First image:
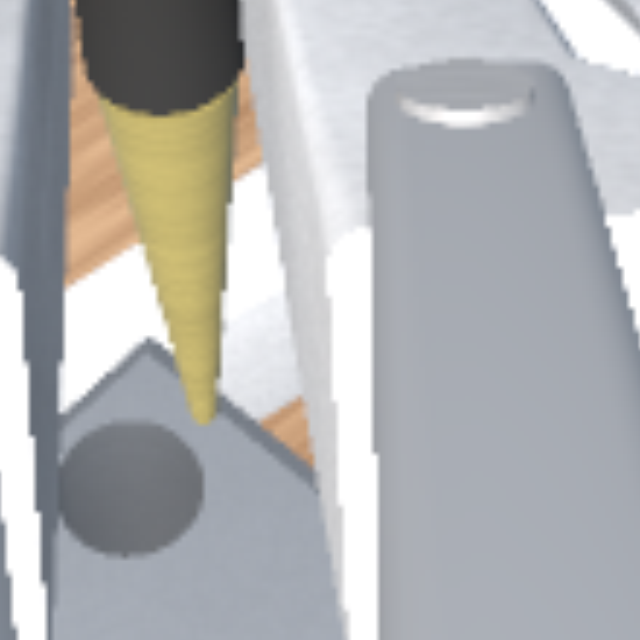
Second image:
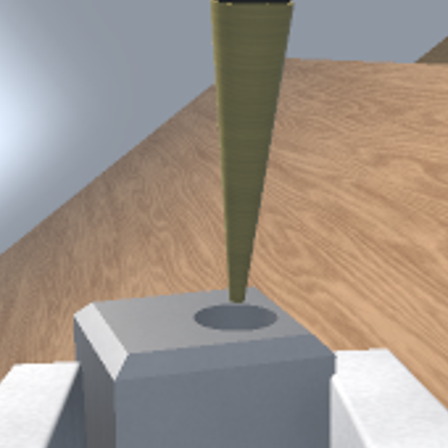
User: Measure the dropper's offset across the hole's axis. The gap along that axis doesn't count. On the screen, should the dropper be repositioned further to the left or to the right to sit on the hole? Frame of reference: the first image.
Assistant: It should be repositioned further to the left.
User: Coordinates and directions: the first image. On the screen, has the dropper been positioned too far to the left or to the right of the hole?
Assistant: It has been positioned too far to the right.
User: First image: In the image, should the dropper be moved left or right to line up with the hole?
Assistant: Left
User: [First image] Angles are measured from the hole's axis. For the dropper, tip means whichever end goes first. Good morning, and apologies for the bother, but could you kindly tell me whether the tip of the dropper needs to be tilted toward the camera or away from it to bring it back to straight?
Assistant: Away
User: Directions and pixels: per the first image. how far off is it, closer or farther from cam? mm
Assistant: farther, 2.3 mm
